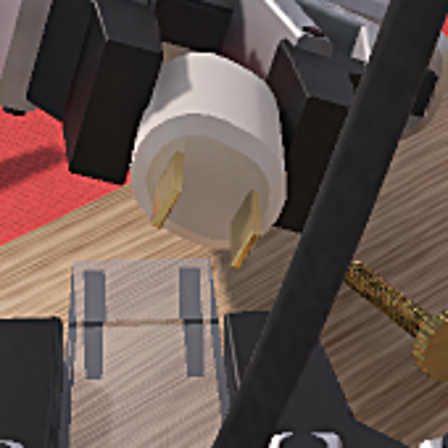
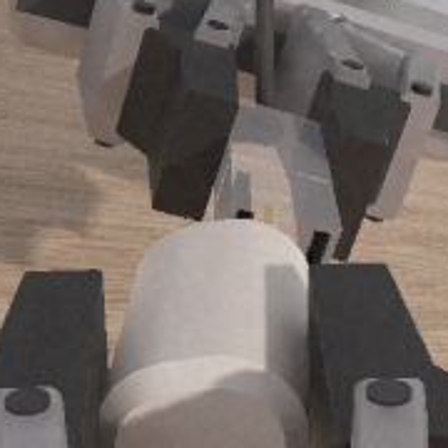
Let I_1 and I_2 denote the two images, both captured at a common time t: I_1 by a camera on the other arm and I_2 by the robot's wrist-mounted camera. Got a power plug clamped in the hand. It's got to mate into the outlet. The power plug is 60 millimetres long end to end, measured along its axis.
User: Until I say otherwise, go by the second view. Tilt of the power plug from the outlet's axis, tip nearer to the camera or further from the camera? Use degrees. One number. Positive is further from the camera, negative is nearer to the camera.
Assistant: 1
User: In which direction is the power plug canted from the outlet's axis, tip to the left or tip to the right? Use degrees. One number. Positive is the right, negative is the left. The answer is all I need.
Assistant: 4
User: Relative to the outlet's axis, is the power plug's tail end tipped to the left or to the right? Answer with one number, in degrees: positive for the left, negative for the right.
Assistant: 4
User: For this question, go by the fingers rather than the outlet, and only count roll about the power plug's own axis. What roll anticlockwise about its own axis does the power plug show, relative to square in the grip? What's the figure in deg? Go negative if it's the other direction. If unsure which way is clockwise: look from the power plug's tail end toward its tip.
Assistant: 11
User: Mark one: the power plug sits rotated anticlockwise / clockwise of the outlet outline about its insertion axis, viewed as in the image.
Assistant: anticlockwise
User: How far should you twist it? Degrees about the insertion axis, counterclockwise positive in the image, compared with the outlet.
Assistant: -29
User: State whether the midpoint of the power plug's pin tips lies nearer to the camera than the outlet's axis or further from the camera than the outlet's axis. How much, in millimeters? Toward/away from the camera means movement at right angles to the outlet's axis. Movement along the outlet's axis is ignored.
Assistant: 8 mm nearer
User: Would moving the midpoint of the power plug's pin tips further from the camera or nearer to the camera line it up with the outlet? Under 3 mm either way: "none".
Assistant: further
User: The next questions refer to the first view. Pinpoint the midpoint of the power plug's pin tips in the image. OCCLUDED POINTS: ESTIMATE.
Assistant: [206, 230]
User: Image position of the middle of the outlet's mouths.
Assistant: [142, 294]
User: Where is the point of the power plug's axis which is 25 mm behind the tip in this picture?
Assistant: [208, 171]
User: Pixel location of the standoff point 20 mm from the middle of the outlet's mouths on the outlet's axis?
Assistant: [140, 237]
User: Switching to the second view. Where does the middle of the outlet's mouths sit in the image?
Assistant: [277, 242]
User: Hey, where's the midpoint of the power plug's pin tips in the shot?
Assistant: [231, 229]
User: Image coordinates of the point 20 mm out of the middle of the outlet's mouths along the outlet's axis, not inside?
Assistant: [283, 299]
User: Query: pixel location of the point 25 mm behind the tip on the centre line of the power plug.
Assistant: [220, 305]
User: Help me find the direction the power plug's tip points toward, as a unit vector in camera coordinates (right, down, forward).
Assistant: [0.07, -0.51, 0.86]
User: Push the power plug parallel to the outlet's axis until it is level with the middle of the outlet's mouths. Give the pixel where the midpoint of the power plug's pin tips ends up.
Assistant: [231, 201]
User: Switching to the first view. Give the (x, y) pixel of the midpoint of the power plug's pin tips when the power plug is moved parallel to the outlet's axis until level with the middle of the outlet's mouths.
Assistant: [210, 261]
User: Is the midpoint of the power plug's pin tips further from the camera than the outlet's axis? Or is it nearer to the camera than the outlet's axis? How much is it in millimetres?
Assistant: 4 mm nearer
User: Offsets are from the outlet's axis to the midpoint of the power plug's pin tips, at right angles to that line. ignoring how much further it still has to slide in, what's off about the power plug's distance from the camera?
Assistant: it's too close
